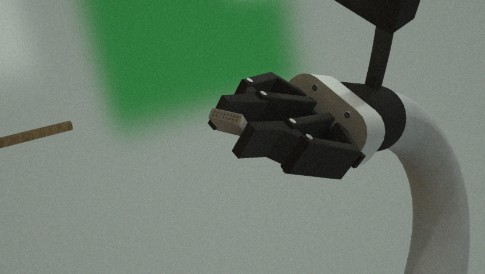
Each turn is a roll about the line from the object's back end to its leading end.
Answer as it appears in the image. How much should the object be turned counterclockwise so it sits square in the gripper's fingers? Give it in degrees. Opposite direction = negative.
-32
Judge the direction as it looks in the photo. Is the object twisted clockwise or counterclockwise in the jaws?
counterclockwise
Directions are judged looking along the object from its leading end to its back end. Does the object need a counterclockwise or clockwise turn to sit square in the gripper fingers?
clockwise
